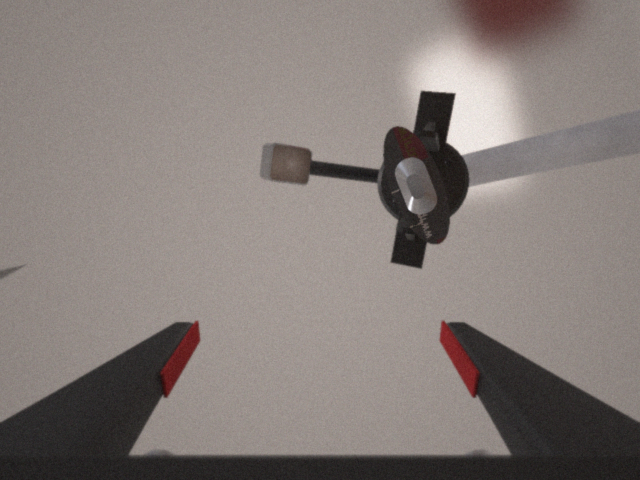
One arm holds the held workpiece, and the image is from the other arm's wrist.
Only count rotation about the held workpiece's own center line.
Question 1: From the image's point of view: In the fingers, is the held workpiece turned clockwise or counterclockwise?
Counterclockwise
